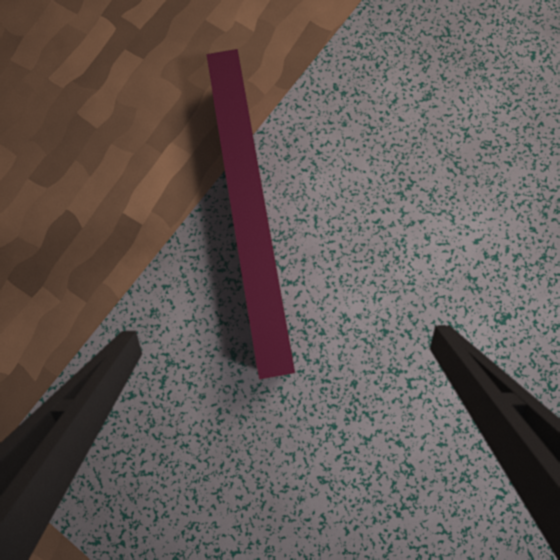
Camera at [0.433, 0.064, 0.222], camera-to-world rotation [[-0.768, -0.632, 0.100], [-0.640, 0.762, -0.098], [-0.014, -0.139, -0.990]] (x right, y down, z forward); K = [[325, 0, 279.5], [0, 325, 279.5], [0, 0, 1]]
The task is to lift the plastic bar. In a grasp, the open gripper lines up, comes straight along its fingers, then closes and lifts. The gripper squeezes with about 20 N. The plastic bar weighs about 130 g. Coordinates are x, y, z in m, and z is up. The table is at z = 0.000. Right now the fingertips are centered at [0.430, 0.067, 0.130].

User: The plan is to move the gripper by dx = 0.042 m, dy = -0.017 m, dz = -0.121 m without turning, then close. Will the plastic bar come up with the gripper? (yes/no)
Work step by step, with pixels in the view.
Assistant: Open fingertips: [192, 272] and [314, 269]
Their height above the table: 0.009 m
Way in: clear.
The fingers overlap it by 0.030 m from their tips.
Width at the pads: 0.023 m
Once gripped, the pads press on it about 5° from head-on.
Weight: about 130 g
Center of mass: [250, 210]
The pads can hold that.
Answer: yes

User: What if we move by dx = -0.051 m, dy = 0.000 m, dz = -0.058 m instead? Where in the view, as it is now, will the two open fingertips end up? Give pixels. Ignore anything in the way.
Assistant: [281, 410] and [466, 408]

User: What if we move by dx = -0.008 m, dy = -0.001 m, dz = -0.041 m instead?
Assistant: [200, 349] and [402, 345]
